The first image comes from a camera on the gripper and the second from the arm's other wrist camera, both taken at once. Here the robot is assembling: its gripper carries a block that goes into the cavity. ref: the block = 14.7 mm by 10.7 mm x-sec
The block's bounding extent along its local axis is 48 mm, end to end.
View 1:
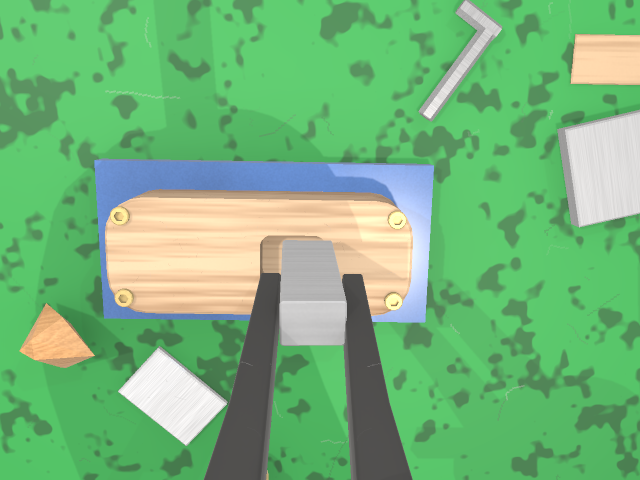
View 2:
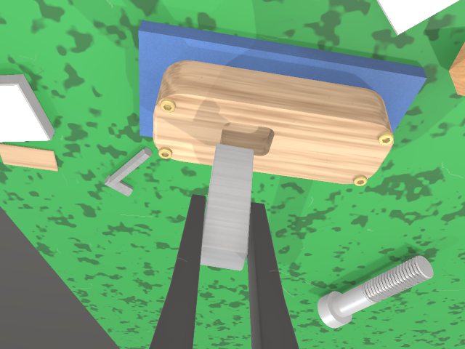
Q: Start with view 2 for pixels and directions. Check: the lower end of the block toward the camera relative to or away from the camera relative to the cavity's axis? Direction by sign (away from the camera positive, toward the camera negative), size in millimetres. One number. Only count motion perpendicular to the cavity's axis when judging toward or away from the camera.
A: 2.5
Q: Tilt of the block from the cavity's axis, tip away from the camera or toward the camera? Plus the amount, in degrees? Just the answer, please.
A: Away, 4.6 degrees
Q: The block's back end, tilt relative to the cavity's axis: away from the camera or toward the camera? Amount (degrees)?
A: Toward, 4.6 degrees
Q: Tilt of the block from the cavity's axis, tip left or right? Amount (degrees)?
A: Right, 1.7 degrees
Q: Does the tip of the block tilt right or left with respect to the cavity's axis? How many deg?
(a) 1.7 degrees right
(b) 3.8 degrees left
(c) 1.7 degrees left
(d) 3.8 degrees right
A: a
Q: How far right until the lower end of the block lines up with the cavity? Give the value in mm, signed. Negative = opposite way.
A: 4.9
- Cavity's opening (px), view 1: (292, 261)
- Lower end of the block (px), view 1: (307, 257)
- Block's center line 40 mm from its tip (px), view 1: (312, 310)
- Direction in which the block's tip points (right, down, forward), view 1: [-0.05, -0.28, 0.96]
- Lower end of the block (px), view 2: (233, 156)
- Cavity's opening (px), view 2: (246, 139)
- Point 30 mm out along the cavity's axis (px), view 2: (244, 199)
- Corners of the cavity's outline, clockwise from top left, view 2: (224, 121), (276, 128), (267, 157), (218, 150)
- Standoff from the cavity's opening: 6.9 mm
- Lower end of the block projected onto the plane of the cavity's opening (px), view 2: (234, 143)
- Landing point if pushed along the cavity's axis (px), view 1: (307, 251)
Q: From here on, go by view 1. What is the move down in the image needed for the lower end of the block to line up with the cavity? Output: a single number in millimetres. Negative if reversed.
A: 3.0
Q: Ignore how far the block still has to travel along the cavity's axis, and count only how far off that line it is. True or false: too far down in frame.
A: False
